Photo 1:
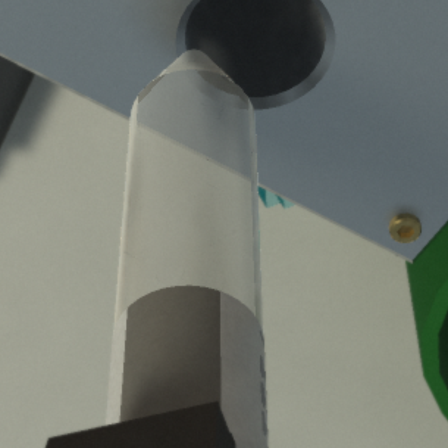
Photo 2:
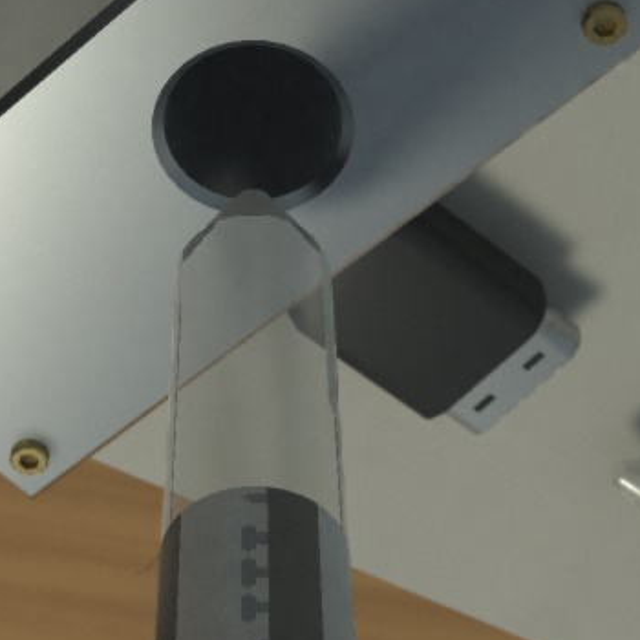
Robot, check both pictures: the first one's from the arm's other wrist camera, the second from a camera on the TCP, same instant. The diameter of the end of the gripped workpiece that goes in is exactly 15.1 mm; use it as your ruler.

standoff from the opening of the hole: 1 mm
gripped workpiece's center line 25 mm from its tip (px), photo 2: (253, 351)
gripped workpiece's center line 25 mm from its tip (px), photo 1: (191, 179)
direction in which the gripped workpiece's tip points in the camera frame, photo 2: [0.00, -0.57, 0.82]
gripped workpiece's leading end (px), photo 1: (193, 62)
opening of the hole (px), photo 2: (253, 130)
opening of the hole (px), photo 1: (255, 43)
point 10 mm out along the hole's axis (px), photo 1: (257, 86)
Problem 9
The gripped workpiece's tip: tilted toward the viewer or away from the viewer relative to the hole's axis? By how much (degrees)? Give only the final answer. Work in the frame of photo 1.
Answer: 0°
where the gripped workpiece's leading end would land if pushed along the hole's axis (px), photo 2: (252, 199)
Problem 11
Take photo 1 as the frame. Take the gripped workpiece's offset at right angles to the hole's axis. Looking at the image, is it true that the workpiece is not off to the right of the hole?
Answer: Yes
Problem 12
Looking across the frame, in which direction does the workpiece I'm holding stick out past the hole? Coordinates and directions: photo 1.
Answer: To the left.
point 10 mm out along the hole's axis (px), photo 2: (253, 183)
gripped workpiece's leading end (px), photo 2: (252, 204)
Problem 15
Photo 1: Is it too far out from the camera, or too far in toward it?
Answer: Too far out from the camera, 2 mm.
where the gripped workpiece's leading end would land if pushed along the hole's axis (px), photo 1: (194, 57)
